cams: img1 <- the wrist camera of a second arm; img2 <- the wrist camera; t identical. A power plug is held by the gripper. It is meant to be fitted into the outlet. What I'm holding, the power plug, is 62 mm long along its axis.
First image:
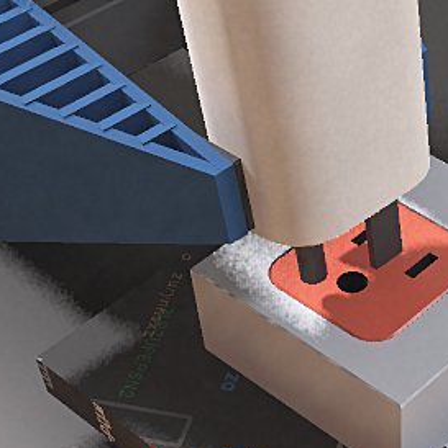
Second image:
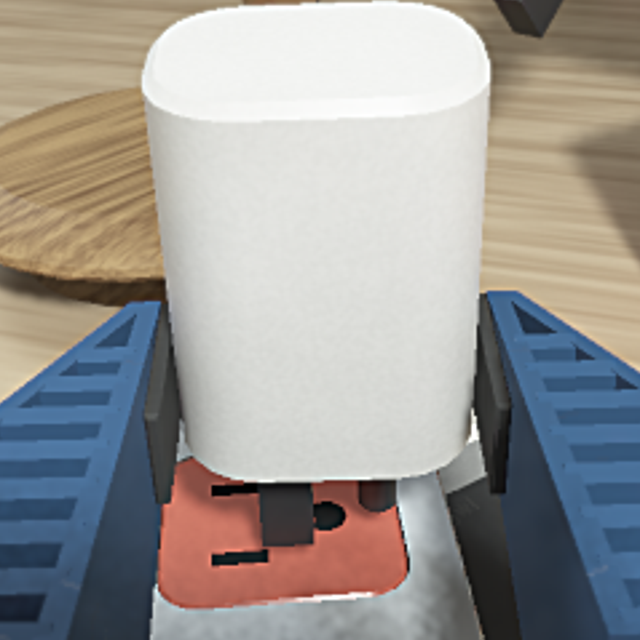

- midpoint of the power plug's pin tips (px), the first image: [339, 260]
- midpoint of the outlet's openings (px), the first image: [375, 264]
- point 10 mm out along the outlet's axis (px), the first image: [373, 220]
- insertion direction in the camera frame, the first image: [0.01, 0.62, 0.78]
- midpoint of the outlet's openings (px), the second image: [279, 519]
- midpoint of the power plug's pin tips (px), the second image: [330, 502]
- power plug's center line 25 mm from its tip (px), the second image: [324, 346]
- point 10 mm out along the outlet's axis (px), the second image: [275, 456]
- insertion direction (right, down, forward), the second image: [0.04, 0.91, 0.42]
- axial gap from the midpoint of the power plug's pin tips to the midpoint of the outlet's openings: 4 mm
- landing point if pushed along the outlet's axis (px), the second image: [330, 527]
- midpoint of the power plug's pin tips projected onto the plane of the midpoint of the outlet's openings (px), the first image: [340, 277]
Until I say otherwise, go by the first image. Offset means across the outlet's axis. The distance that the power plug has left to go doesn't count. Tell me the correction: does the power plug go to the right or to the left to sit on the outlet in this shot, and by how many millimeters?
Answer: To the right, 6 millimeters
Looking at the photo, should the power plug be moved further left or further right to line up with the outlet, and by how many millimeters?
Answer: Further right, 6 mm
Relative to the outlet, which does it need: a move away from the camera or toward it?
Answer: away
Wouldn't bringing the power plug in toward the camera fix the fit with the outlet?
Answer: No
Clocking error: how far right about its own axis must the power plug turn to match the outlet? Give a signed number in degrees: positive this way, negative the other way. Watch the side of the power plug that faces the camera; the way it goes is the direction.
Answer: 3.8
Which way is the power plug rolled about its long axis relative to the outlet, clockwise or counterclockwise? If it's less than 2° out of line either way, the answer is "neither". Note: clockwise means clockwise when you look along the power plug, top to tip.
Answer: clockwise
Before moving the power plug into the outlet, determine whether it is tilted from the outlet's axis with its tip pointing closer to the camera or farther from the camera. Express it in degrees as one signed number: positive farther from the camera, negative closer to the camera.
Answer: -4.5
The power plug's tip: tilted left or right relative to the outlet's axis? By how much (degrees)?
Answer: 3.9° right
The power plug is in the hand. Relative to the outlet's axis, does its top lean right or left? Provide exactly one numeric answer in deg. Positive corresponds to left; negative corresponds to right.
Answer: 3.9
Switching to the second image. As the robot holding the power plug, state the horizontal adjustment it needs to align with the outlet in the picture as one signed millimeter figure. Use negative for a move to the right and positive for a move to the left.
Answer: +6 mm
